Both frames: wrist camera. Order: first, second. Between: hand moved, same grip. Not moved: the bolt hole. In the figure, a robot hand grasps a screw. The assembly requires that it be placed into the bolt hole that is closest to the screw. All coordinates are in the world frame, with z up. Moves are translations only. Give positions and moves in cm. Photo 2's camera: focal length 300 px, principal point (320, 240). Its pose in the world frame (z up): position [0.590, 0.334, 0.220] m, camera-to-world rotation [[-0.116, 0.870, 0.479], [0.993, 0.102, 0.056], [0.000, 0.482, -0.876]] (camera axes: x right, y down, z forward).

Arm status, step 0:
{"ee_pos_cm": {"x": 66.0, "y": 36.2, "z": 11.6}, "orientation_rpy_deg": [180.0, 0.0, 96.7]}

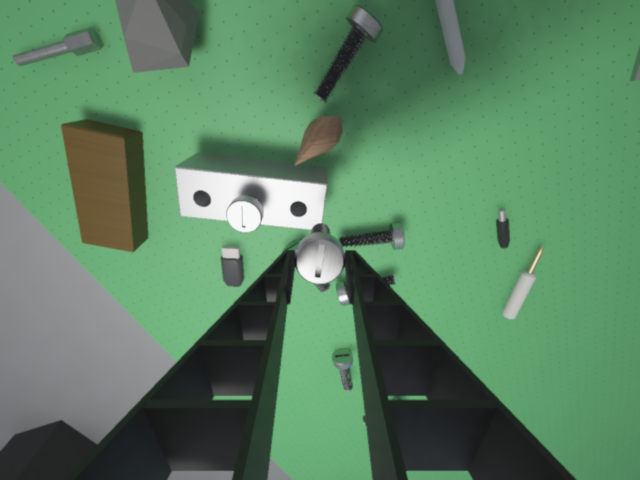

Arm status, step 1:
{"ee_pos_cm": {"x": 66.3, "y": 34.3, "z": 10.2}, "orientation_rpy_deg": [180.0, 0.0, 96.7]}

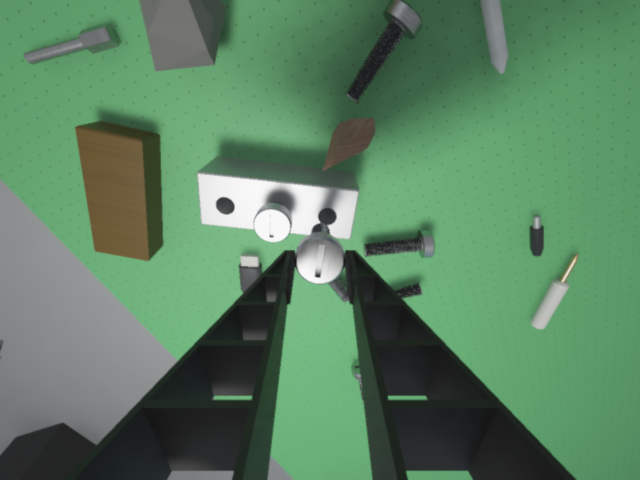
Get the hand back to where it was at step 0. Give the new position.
{"x": 66.0, "y": 36.2, "z": 11.6}
